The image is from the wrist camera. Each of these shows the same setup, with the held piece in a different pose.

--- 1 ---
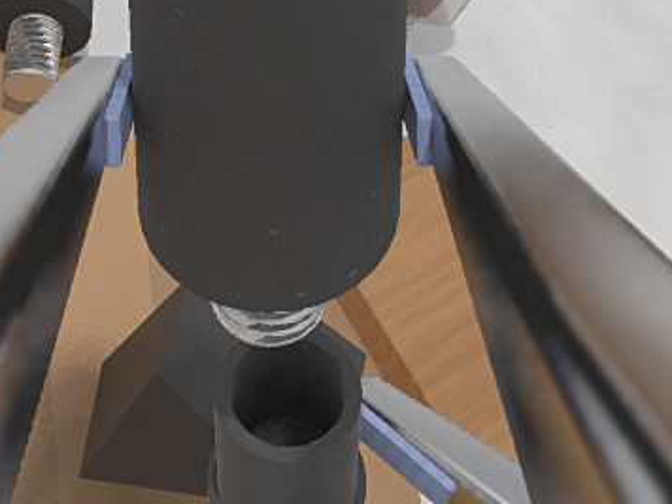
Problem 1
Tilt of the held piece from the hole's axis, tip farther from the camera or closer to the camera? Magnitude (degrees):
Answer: Farther, 3°

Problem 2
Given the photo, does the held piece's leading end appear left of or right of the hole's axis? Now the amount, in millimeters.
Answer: Left, 2.6 mm

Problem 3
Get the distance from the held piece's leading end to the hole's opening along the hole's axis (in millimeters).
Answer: 19.4 mm

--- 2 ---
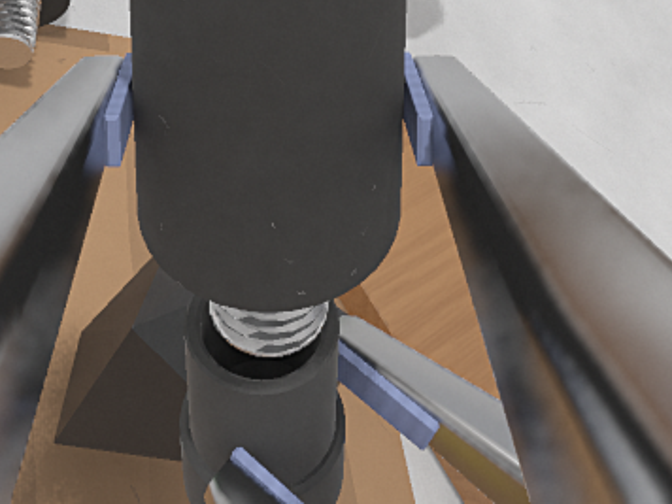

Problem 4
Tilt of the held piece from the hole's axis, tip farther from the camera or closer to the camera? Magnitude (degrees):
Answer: 0°

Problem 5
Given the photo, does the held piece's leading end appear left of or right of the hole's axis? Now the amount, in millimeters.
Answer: Right, 1.0 mm

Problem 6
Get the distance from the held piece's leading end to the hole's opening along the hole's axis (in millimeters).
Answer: 5.0 mm

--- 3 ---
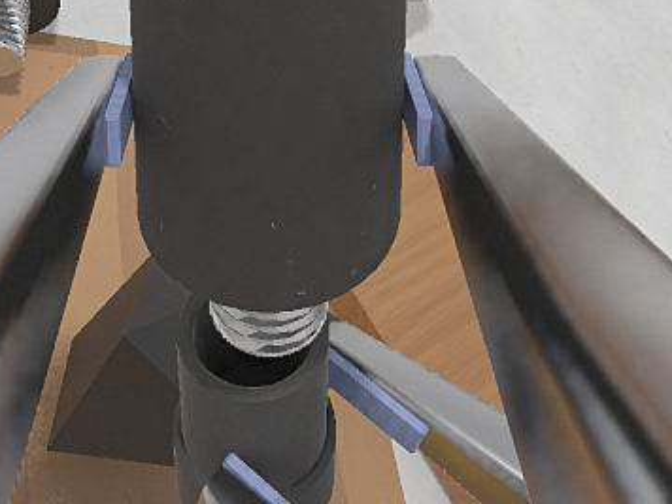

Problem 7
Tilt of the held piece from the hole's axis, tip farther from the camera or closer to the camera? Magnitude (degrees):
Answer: 0°

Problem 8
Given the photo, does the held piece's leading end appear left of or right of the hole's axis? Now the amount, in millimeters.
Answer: Right, 2.2 mm

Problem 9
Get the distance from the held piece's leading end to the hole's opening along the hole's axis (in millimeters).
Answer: 7.8 mm

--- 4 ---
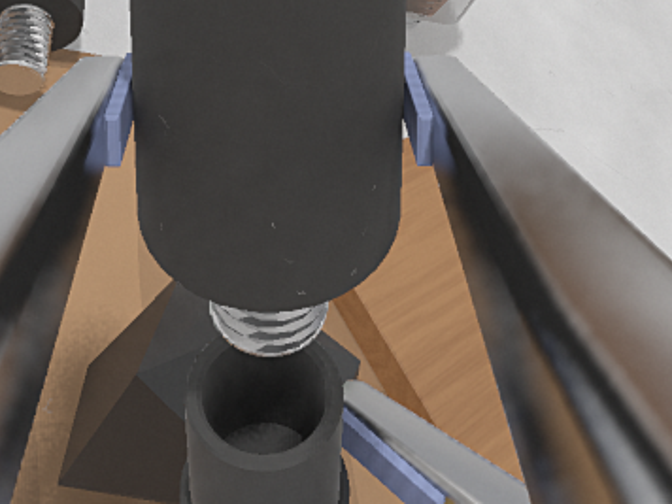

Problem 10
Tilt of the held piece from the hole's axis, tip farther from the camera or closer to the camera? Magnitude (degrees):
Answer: 0°

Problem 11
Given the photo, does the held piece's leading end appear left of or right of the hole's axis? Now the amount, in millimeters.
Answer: Right, 0.8 mm

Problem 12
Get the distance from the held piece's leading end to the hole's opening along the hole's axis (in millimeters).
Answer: 9.9 mm

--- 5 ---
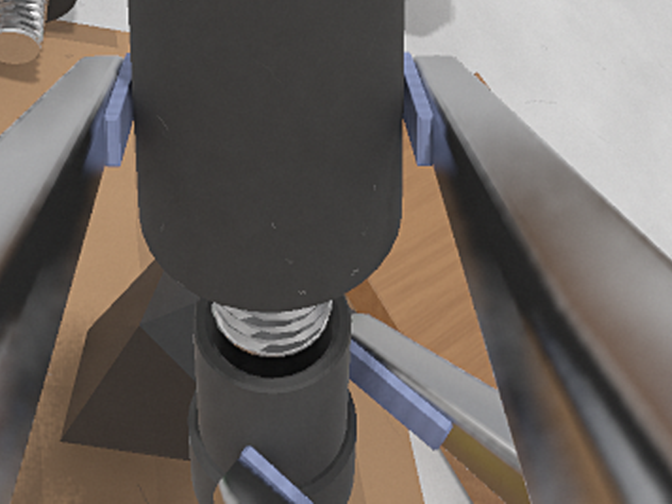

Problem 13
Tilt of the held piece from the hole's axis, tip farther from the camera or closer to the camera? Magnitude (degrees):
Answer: 0°

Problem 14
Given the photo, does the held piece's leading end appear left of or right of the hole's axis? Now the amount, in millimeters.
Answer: 0.0 mm

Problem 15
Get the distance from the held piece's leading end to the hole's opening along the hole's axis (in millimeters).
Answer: 2.3 mm

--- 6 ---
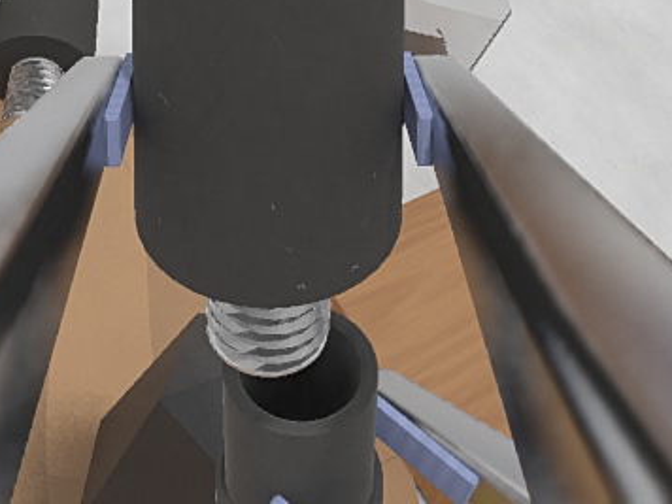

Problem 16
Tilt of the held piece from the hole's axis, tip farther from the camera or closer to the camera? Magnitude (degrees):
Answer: Closer, 1°

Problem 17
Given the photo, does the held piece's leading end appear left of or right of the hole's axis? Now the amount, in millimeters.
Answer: Left, 4.2 mm

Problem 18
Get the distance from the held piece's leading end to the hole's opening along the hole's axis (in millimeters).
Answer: 10.6 mm

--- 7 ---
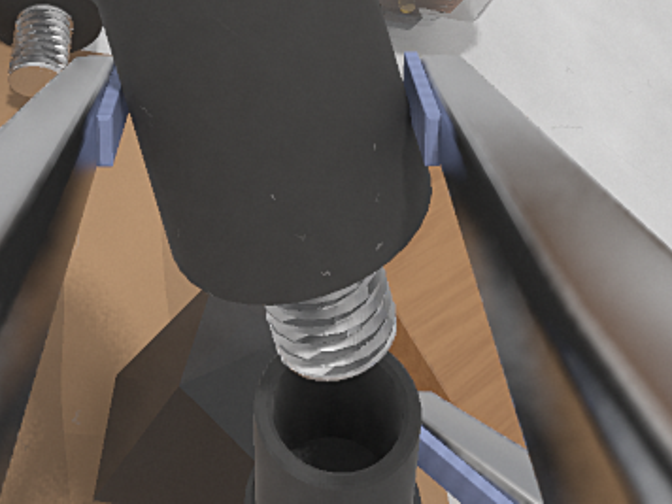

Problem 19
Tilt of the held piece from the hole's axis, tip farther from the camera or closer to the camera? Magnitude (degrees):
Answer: Closer, 9°

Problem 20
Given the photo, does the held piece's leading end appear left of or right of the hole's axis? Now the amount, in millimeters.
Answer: Left, 0.4 mm

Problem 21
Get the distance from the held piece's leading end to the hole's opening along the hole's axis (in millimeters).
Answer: 7.7 mm

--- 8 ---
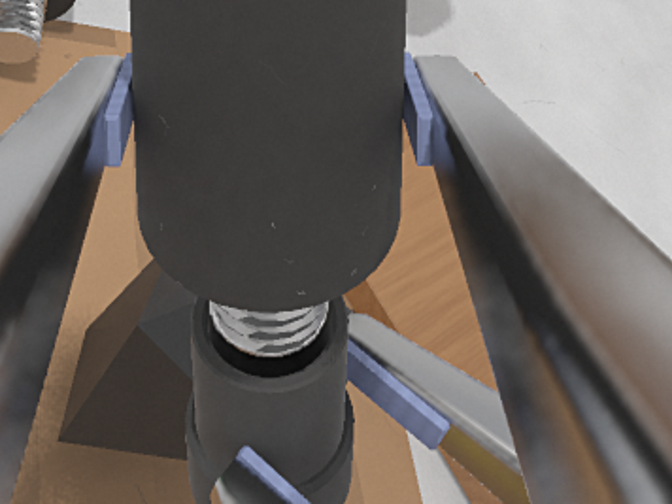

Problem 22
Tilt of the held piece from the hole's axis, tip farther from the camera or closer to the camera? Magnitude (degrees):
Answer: 0°

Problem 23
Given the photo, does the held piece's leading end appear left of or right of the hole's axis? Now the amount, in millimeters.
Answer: 0.0 mm

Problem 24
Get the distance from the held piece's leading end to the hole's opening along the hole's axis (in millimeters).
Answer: 2.2 mm
